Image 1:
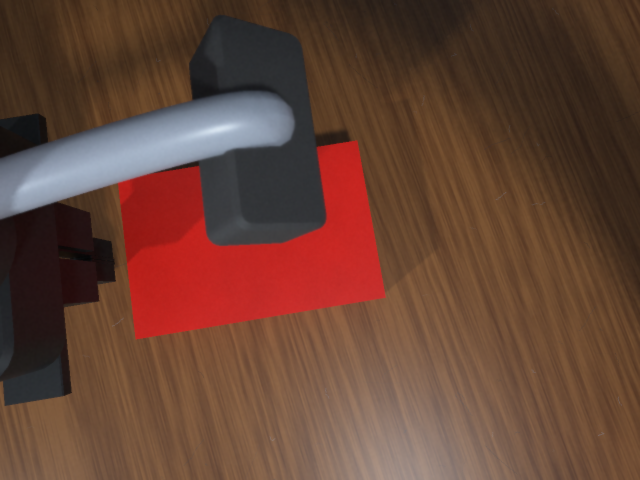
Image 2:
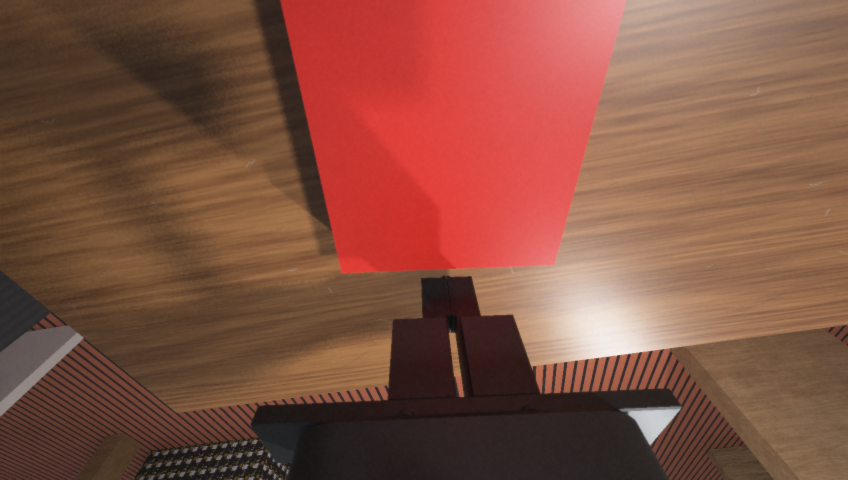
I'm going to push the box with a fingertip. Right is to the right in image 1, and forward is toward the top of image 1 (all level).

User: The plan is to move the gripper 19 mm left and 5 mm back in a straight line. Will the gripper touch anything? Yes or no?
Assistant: No
